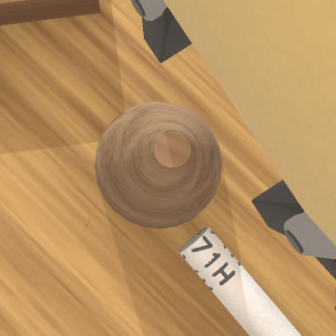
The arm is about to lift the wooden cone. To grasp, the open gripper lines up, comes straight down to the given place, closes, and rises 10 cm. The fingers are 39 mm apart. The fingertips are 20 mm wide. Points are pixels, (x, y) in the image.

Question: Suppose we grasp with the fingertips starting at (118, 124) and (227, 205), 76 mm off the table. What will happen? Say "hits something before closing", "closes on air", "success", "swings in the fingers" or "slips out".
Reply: success
